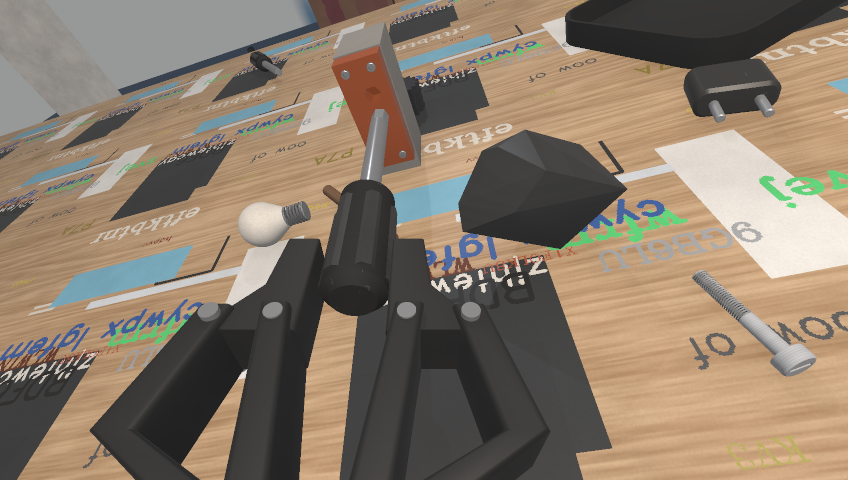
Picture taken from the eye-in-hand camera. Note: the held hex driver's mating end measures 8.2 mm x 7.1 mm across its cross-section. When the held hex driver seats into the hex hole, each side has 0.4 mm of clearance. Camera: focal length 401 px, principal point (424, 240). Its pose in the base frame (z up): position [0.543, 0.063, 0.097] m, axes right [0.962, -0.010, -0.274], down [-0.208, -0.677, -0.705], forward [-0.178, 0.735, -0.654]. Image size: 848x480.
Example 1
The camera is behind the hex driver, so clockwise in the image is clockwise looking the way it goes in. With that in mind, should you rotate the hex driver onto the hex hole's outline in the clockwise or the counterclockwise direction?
Rotate it in the counterclockwise direction.

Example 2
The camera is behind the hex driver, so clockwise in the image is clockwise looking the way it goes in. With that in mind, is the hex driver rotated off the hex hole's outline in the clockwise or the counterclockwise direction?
It's rotated off in the clockwise direction.

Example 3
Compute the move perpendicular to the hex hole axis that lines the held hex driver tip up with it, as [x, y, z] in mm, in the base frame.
[-5.3, 0.0, 1.6]

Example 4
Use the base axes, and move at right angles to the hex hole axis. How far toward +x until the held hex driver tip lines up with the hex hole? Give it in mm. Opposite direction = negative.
-5.3

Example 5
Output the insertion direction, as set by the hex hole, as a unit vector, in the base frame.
[0.00, 1.00, 0.00]
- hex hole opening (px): (373, 94)
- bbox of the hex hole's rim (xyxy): [365, 86, 381, 102]
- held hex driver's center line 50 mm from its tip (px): (372, 172)
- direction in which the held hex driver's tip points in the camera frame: [-0.01, -0.68, 0.74]
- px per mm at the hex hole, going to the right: 1.9
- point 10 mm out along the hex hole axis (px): (371, 102)
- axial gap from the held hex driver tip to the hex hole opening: 24.4 mm
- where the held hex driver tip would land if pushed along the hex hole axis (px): (383, 94)
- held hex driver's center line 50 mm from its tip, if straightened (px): (371, 172)
